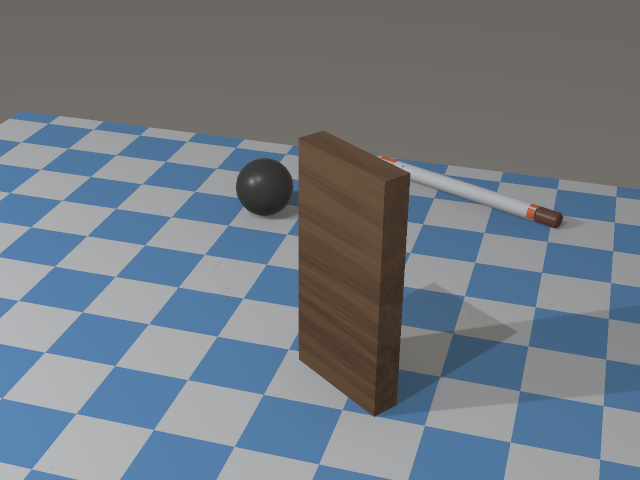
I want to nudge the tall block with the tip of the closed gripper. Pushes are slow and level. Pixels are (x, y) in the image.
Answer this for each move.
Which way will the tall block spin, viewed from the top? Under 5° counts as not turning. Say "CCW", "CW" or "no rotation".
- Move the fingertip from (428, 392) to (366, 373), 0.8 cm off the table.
CW
